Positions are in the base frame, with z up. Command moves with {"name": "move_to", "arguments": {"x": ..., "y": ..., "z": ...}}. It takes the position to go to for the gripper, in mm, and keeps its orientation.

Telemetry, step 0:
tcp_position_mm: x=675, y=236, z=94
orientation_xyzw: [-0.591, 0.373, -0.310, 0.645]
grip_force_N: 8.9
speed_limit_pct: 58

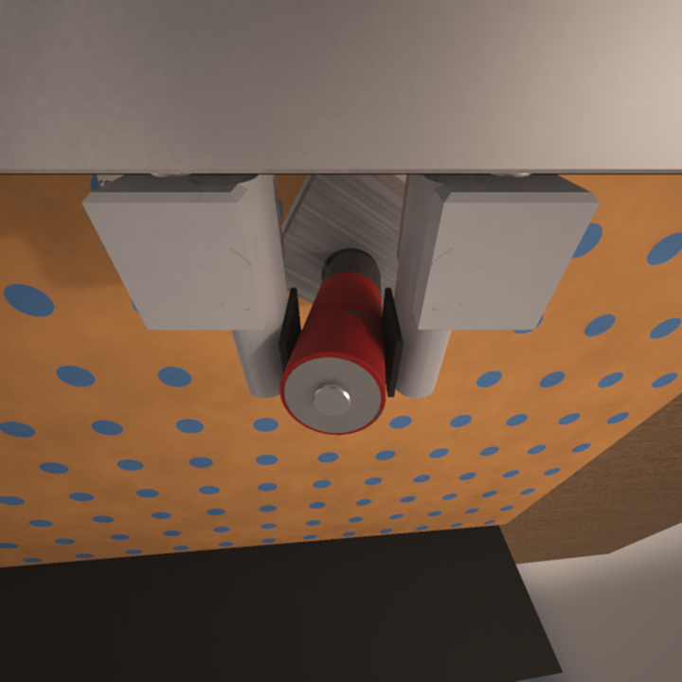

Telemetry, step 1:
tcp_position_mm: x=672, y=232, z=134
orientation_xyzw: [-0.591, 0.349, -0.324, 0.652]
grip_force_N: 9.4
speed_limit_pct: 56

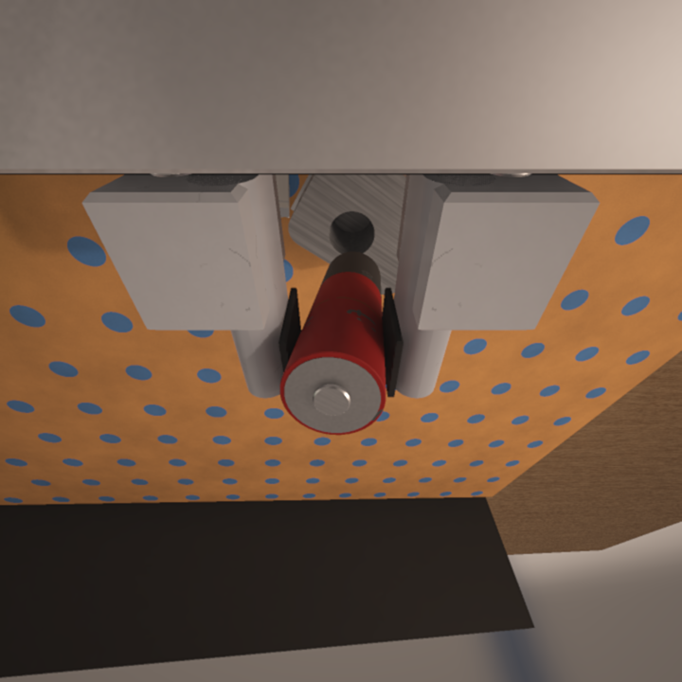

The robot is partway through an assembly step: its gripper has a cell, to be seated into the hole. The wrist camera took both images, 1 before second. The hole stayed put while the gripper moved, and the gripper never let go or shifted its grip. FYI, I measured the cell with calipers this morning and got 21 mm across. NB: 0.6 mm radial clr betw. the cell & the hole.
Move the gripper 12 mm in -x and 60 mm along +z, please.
{"name": "move_to", "arguments": {"x": 660, "y": 232, "z": 194}}
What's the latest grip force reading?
9.4 N
